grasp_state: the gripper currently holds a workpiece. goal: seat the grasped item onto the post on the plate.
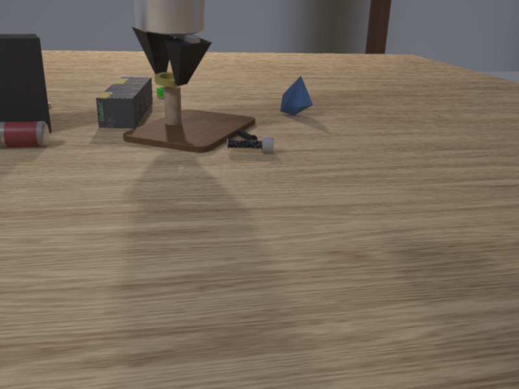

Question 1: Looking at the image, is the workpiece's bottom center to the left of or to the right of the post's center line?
left
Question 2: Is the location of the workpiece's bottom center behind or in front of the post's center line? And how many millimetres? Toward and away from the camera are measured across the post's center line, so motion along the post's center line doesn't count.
Can't tell exactly from this view: somewhere between 12.0 mm in front and 11.0 mm behind. A closer look or another angle would help.
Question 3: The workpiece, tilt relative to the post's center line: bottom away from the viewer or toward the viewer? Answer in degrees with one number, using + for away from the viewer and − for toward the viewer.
7
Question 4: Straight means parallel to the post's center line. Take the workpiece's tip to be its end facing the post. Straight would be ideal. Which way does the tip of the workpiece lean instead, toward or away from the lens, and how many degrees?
Away from the lens, 7°
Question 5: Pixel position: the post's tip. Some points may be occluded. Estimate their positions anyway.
(172, 86)
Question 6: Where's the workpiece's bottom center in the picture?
(170, 82)
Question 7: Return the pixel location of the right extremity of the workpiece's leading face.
(185, 82)
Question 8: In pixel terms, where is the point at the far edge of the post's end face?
(172, 85)
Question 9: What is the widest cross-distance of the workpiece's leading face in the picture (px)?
31 px
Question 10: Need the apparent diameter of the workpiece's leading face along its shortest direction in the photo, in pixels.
9 px
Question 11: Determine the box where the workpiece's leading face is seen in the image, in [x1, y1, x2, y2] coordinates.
[154, 77, 185, 87]
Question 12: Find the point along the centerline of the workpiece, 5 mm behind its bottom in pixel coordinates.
(170, 77)
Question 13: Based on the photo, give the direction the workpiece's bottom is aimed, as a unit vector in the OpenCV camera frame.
[-0.08, 0.87, 0.48]
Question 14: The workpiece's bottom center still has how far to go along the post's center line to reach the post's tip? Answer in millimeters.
4.9 mm
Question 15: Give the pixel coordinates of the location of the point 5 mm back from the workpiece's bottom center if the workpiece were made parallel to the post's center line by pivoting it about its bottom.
(170, 77)
